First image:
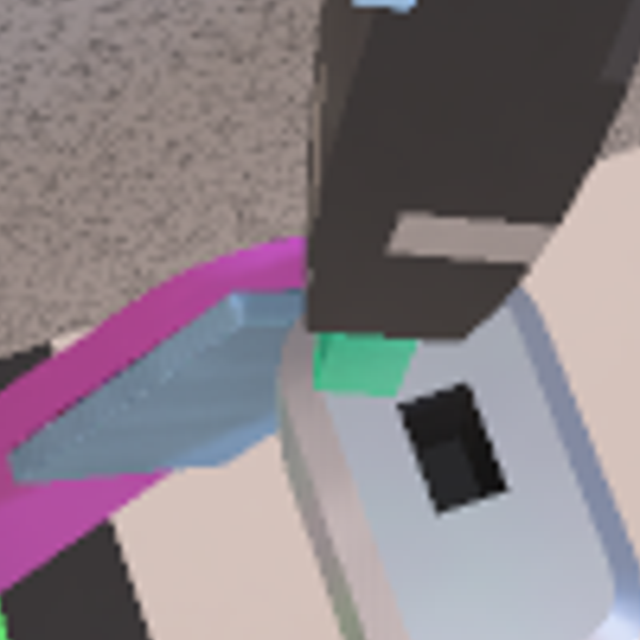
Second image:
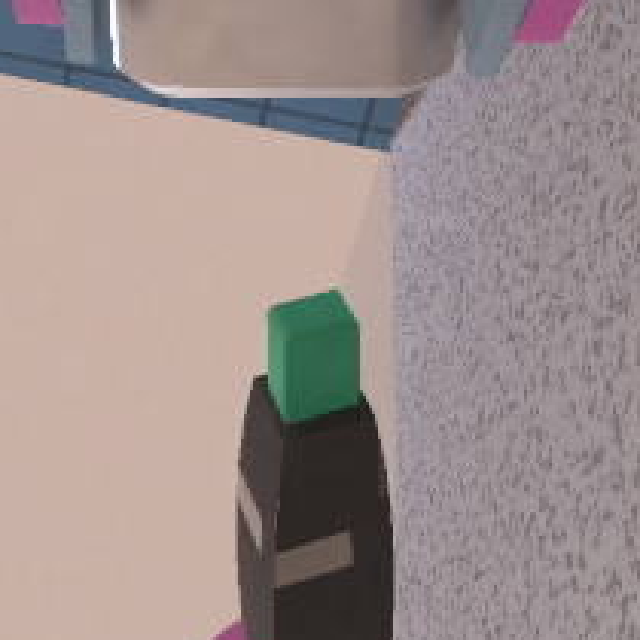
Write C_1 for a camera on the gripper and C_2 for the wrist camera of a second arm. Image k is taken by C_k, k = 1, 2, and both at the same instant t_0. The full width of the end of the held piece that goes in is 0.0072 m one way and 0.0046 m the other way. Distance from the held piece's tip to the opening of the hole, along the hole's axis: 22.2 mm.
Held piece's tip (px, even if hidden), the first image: x=354, y=339
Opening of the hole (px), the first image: x=452, y=447
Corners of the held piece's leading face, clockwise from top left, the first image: x=321, y=285, x=390, y=291, x=387, y=395, x=317, y=389
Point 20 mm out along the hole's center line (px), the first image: x=468, y=334
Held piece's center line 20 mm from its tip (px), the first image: x=409, y=185
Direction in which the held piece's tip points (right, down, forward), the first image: [-0.13, 0.52, 0.85]
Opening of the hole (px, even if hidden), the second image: x=301, y=60
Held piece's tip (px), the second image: x=313, y=311
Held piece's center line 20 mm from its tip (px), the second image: x=313, y=458
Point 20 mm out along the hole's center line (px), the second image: x=301, y=248
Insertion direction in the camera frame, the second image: [-0.03, -0.90, -0.43]
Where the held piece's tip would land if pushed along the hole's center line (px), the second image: x=314, y=97
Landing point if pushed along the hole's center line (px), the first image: x=348, y=464
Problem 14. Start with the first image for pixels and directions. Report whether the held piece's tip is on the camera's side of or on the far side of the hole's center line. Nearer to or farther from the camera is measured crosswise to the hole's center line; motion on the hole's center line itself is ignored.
Camera's side
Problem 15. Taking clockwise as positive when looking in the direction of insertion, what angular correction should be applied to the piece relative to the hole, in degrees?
-21°
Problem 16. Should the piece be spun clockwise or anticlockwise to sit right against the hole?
anticlockwise
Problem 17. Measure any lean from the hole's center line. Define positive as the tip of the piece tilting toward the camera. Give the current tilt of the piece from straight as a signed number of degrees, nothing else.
3
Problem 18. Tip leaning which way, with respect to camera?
Toward the camera.
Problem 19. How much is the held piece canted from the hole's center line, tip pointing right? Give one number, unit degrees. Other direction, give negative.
-7
